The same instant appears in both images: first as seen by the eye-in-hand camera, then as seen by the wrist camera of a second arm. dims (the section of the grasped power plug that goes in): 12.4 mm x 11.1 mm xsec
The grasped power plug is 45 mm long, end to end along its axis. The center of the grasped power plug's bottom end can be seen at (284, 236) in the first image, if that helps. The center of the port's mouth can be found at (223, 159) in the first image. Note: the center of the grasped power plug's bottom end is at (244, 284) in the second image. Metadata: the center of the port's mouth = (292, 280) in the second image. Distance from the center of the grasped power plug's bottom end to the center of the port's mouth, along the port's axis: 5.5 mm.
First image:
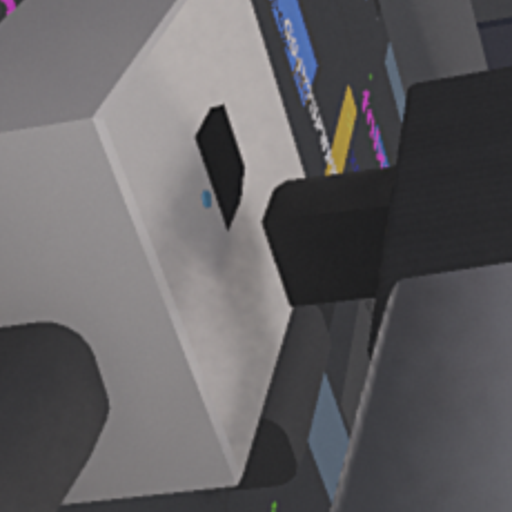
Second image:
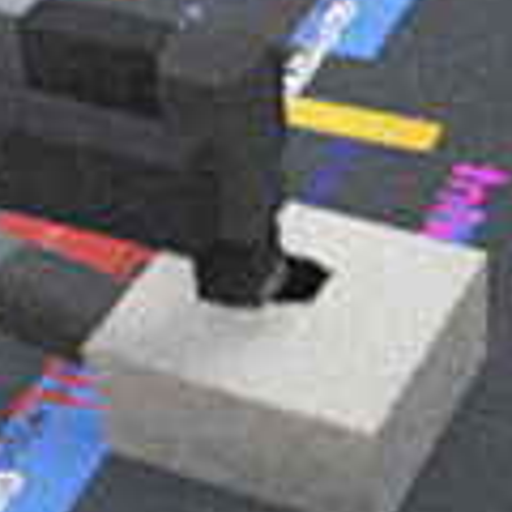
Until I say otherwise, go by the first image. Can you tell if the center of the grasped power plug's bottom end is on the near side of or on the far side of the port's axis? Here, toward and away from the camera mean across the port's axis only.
far side
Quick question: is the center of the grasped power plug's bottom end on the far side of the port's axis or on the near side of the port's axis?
far side
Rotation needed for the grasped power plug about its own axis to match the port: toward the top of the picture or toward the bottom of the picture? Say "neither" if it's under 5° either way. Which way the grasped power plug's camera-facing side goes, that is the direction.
neither
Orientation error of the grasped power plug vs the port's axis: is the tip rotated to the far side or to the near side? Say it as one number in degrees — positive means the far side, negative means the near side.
0
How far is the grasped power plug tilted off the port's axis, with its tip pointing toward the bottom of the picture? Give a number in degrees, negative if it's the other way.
-1
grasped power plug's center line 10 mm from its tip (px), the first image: (365, 226)
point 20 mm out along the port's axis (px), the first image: (387, 134)
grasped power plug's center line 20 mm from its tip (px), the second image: (231, 188)
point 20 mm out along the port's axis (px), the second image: (283, 185)
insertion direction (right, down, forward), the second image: [0.04, 0.73, 0.68]
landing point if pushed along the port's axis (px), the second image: (247, 310)
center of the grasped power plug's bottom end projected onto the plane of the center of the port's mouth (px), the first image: (239, 242)
